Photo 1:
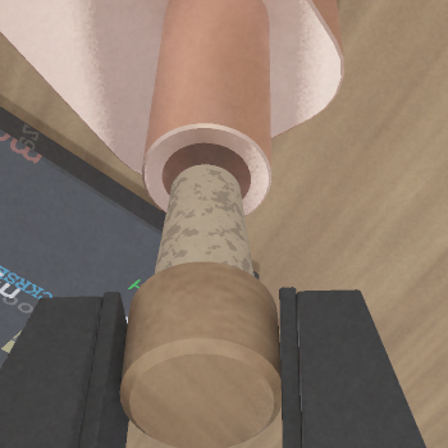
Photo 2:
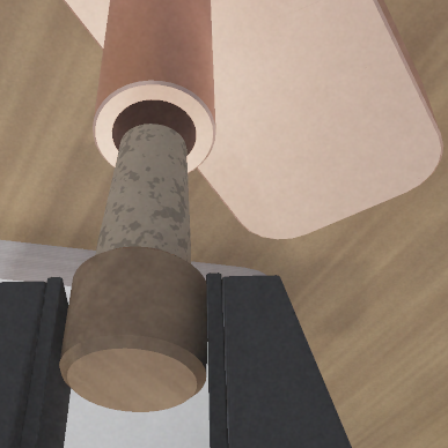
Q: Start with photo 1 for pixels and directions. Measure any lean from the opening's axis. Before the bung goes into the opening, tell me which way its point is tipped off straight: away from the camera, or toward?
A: Away
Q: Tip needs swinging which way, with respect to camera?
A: Toward the camera.
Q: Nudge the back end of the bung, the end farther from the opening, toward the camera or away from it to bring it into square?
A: Away from it
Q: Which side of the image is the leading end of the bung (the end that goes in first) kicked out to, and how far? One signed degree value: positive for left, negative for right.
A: 2°
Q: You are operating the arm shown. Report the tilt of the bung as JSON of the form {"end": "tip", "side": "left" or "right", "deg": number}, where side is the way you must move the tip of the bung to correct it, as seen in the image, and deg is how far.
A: {"end": "tip", "side": "right", "deg": 2}
